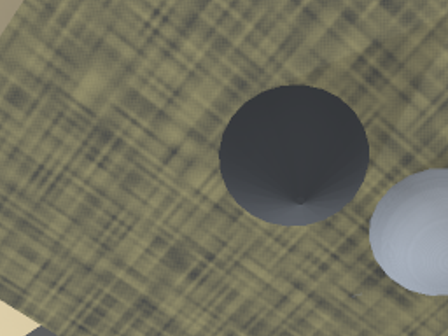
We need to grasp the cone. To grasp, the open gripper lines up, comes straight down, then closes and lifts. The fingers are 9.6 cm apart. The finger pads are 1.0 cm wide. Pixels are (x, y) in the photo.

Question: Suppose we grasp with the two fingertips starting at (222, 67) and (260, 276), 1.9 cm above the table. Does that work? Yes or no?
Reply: No
